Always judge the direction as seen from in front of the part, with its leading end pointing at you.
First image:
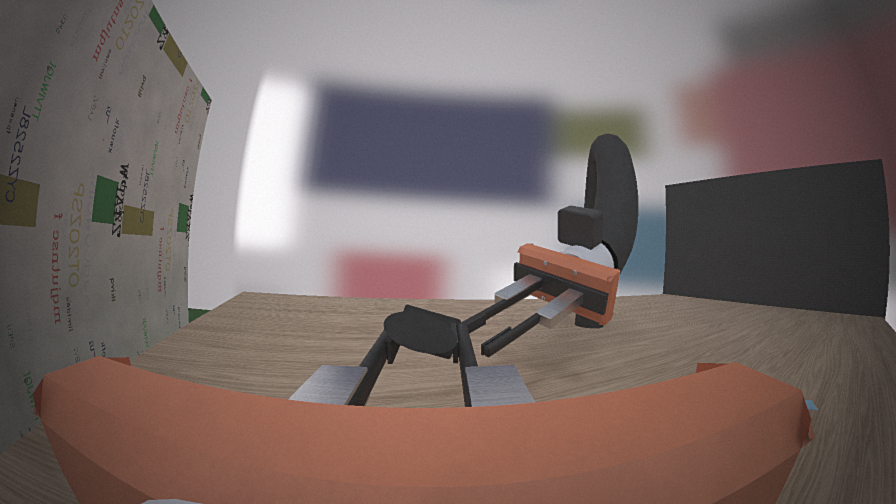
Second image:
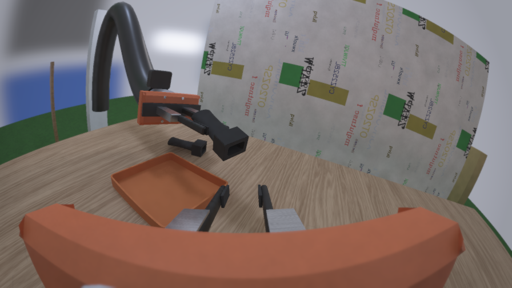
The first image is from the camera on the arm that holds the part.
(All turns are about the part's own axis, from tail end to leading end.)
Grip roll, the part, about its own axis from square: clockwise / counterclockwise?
counterclockwise

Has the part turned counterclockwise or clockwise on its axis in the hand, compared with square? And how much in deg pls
counterclockwise, 17°
